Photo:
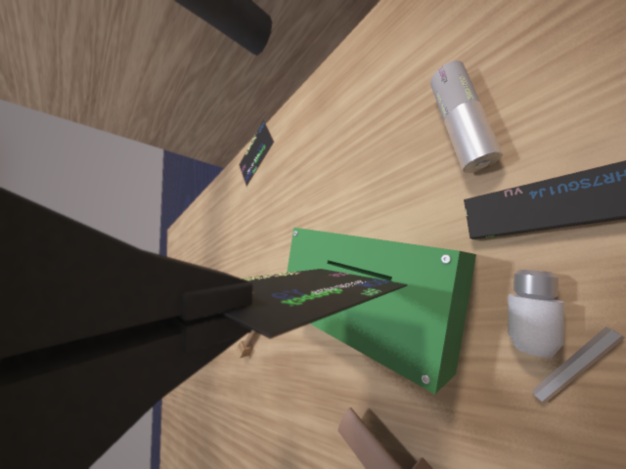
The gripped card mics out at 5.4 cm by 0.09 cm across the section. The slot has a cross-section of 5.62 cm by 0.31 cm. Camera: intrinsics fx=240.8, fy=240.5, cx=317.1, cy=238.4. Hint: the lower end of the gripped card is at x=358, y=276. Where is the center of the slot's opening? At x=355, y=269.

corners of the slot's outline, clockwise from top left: x=327, y=260, x=392, y=276, x=391, y=281, x=326, y=263
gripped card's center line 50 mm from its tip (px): x=296, y=288
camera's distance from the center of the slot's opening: 17.4 cm
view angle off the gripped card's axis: 30°
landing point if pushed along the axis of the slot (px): x=384, y=275
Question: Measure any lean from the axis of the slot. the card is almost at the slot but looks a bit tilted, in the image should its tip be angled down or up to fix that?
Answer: its tip should be angled down.
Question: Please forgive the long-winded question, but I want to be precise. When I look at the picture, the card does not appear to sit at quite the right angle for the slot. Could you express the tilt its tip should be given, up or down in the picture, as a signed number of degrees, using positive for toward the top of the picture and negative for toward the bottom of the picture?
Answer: -5°
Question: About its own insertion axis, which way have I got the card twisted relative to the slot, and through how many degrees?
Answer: Counterclockwise, through 4 degrees.
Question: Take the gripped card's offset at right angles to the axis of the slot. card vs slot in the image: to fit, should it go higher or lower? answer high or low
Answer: high
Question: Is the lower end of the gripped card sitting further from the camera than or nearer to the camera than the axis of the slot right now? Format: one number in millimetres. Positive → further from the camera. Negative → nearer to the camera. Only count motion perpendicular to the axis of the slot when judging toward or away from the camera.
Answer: -22.7
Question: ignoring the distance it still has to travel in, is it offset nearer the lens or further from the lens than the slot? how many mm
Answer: nearer the lens, 22.7 mm
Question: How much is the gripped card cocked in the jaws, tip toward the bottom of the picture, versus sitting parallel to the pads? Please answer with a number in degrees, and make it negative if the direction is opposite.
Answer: 3
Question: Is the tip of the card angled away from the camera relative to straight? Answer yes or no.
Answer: yes
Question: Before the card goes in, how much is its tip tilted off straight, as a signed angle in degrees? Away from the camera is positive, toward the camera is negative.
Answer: +6°
